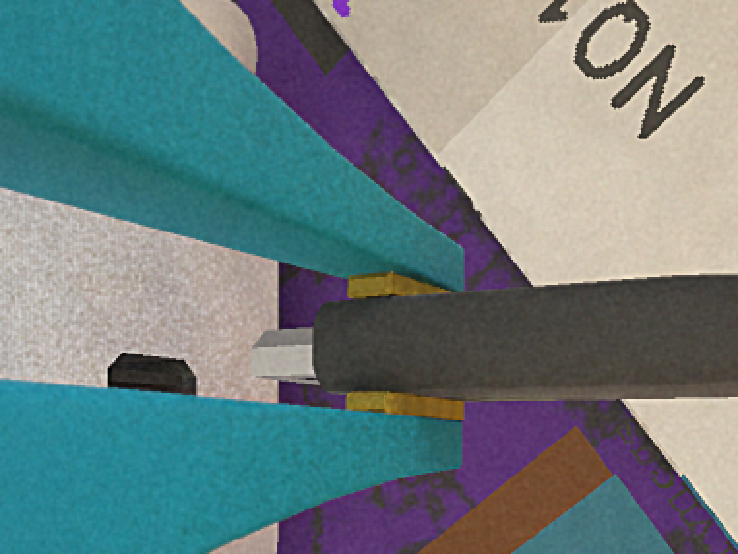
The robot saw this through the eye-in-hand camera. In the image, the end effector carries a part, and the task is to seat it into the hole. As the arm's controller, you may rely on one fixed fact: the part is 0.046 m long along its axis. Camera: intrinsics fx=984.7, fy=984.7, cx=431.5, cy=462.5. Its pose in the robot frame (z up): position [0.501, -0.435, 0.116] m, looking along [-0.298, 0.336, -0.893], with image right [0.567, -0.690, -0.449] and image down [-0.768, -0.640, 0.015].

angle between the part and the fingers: 90.1°
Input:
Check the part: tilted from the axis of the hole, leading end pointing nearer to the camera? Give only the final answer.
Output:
no
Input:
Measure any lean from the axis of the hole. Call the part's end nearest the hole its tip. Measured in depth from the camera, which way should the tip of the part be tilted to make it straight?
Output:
Toward the camera
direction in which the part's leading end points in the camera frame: [-0.88, -0.01, 0.48]
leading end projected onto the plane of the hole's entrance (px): (124, 366)
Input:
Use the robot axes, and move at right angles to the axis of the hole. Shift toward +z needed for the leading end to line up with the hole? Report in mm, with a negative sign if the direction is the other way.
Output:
-4.7
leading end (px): (294, 359)
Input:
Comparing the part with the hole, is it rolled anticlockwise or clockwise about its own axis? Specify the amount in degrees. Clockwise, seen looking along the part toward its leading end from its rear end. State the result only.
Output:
0.7° clockwise
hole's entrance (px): (154, 377)
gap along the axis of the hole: 22.4 mm
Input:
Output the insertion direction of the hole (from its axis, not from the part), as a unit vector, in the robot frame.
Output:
[-0.63, 0.78, 0.00]
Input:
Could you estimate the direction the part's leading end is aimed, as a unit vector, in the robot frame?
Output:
[-0.63, 0.78, -0.03]
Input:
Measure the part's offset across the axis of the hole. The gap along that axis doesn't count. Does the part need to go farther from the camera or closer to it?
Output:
Farther from the camera, by 4.6 mm.
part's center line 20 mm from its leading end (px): (475, 351)
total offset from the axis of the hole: 4.8 mm
